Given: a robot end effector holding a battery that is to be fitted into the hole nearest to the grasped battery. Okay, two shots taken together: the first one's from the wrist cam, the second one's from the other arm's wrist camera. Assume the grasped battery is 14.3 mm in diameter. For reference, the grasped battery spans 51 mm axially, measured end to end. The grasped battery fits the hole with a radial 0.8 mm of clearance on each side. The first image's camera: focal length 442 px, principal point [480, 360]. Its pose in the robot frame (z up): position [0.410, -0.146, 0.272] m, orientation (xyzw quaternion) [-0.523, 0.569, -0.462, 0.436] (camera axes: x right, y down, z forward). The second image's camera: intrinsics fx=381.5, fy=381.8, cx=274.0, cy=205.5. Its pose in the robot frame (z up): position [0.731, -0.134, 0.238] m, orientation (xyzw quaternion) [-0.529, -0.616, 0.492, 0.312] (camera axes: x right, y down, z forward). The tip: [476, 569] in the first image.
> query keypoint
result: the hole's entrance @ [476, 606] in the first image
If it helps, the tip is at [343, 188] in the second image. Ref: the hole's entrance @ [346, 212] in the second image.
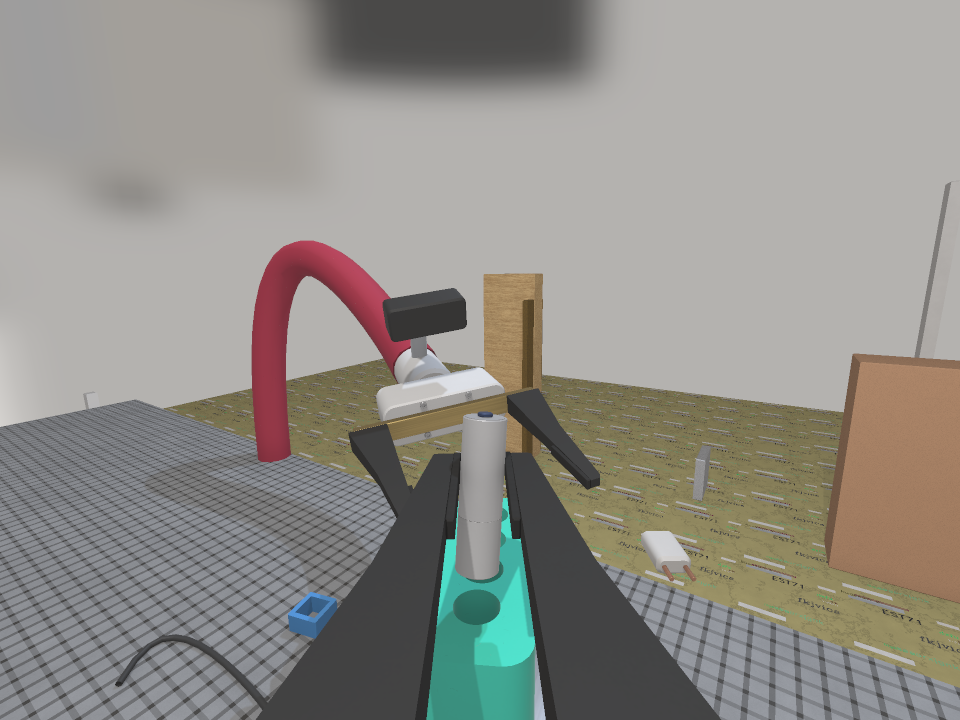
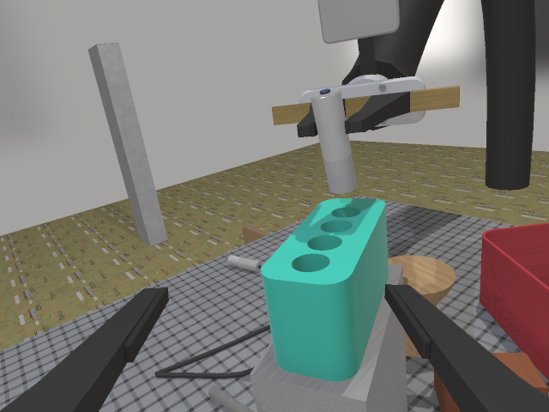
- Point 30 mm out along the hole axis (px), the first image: [475, 523]
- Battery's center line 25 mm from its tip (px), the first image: [481, 493]
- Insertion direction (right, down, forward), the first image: [0.01, 0.98, 0.19]
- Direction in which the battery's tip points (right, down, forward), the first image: [-0.05, 1.00, 0.03]
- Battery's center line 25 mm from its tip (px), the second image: [334, 143]
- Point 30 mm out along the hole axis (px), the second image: [341, 157]
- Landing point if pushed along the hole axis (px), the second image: [345, 212]
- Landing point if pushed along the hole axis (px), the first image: [477, 605]

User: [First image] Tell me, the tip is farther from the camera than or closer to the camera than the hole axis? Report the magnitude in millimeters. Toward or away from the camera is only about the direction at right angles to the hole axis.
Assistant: 0.3 mm farther

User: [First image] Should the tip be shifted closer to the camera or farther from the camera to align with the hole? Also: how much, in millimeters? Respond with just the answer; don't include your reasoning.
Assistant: 0.3 mm closer

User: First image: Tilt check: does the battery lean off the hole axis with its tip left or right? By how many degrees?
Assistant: 4° left

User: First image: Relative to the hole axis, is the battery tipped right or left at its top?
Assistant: Right

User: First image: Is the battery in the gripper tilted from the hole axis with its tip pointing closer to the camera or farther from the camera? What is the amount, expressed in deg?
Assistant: 9° closer

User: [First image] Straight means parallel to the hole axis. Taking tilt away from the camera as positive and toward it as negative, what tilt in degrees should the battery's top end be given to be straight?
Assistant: -9°
